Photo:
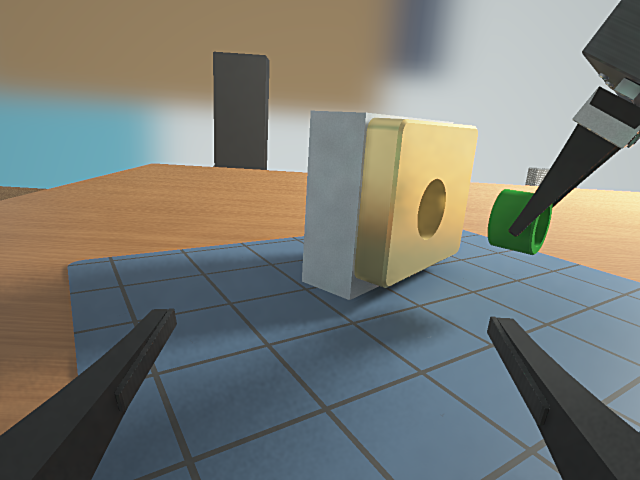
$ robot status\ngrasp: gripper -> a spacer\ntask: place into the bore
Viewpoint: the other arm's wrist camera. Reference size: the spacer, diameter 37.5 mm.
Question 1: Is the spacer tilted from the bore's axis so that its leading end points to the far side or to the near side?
far side
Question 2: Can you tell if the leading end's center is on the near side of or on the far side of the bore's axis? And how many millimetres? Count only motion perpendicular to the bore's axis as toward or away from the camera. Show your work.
Leading end at x=499, y=217, bore at x=432, y=209
Gap along the axis ≈ 38.3 mm
Pushed straight in, it lands at x=443, y=207
Its miss has a component of 10.6 px to the far side
Scale that way ≈ 0.59 px/mm
Offset = 10.6 / 0.59 = 18.0 mm
=> 18.0 mm to the far side
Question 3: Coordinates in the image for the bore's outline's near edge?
x=418, y=207
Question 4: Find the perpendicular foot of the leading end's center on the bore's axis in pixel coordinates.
x=490, y=220
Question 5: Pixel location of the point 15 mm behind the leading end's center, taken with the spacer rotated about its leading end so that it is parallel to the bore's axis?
x=524, y=222
